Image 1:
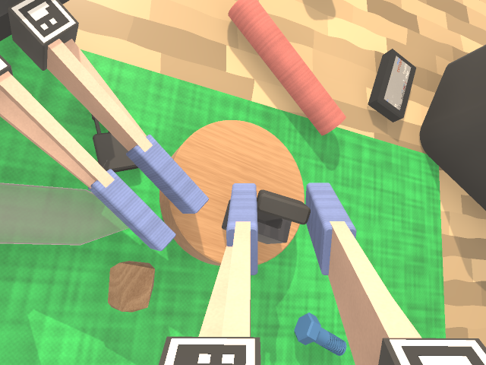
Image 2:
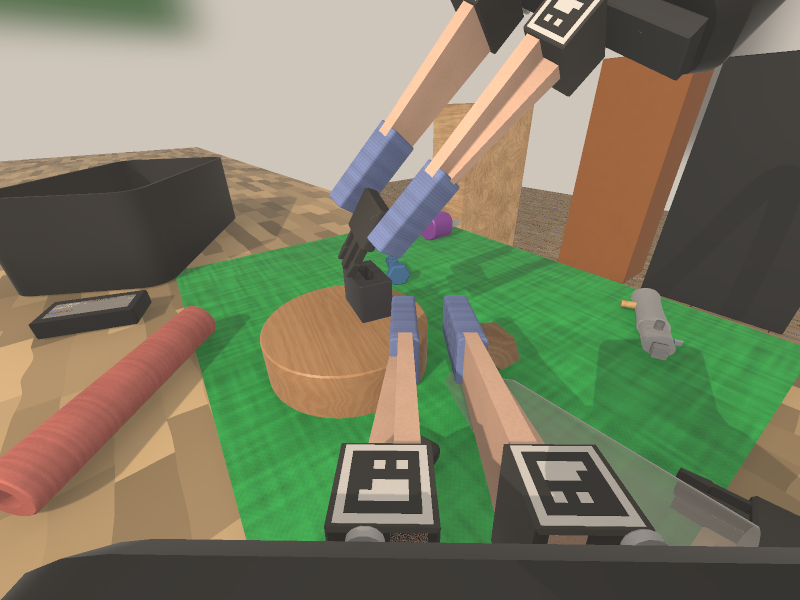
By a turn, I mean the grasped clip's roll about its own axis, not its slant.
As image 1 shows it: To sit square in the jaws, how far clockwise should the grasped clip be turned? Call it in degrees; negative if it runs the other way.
-17
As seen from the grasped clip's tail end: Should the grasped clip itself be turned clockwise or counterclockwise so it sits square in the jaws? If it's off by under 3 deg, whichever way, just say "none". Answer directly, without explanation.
counterclockwise
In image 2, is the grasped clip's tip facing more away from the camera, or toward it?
away
